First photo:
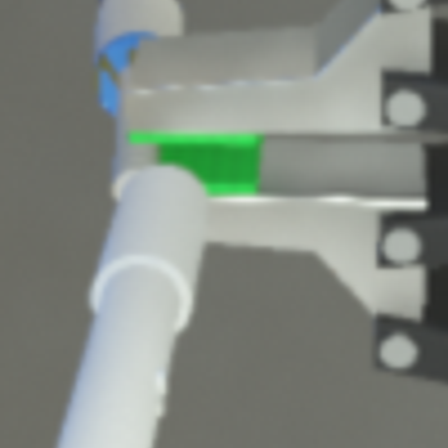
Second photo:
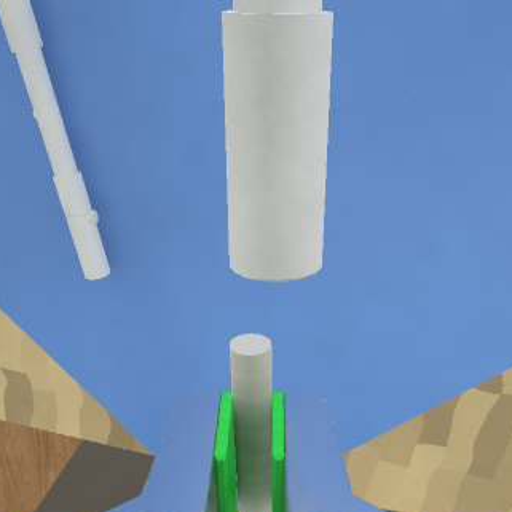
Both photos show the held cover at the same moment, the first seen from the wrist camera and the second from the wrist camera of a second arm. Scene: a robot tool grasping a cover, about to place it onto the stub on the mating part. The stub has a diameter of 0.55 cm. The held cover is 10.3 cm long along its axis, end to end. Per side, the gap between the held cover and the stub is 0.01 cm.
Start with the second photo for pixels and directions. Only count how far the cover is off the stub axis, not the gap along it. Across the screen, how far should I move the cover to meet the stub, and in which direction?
3.3 mm to the left
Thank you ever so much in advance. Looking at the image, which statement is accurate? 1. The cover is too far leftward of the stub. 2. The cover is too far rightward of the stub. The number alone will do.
2
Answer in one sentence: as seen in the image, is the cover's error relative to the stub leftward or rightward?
Its error is rightward.
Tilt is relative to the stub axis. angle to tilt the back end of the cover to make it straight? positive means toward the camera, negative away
+5.9°
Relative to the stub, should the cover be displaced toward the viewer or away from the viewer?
Away from the viewer
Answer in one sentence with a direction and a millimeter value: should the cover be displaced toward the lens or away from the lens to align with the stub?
It should be displaced 3.6 mm away from the lens.
